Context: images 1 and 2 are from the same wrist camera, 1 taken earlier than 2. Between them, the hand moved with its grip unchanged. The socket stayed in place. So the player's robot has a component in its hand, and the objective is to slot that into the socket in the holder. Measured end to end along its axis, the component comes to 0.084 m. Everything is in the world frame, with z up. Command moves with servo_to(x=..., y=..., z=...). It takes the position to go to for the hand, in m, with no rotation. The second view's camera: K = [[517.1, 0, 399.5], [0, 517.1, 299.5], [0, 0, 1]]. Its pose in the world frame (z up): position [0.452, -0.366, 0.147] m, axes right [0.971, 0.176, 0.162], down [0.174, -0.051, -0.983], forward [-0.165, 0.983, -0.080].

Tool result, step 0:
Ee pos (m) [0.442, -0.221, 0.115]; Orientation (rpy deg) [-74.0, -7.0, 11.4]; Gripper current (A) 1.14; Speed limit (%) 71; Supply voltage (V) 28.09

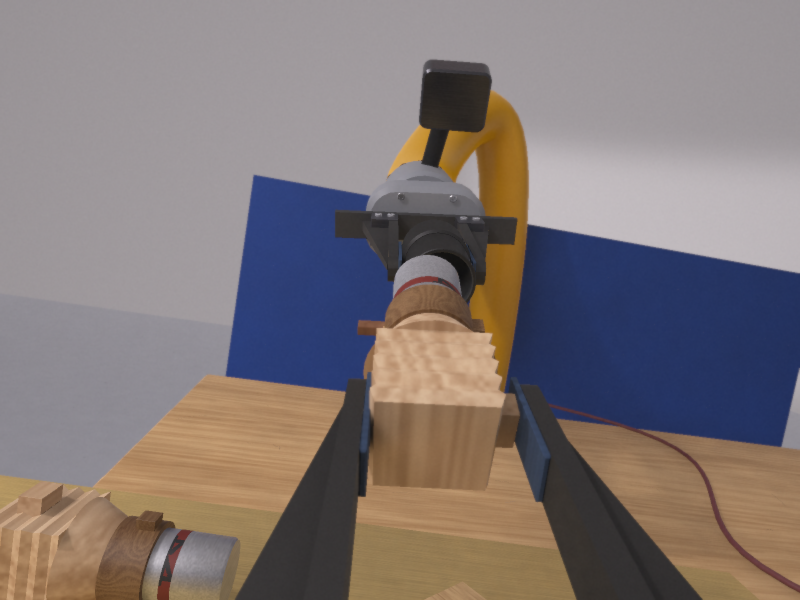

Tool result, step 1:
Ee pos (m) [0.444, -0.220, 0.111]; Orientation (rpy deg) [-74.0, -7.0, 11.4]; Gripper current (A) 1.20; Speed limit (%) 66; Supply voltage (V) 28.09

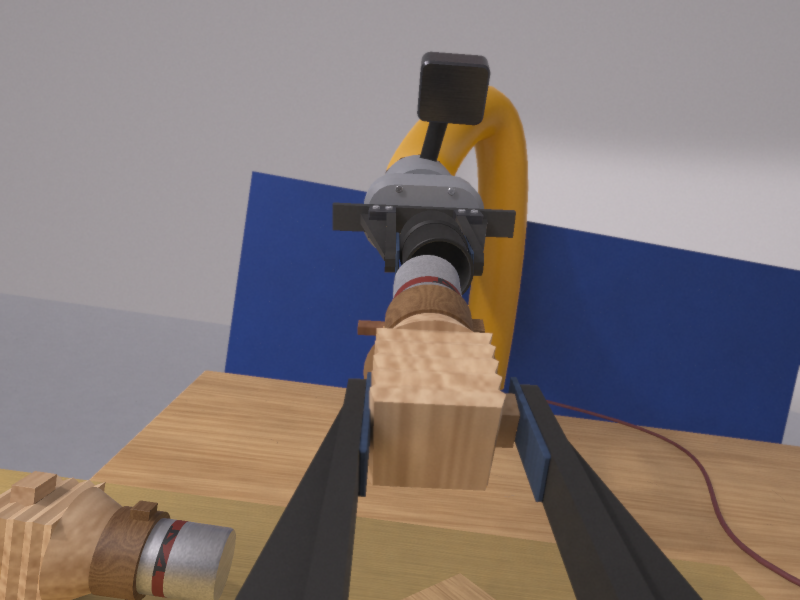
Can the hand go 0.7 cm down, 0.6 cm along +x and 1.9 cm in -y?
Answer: servo_to(x=0.450, y=-0.239, z=0.104)
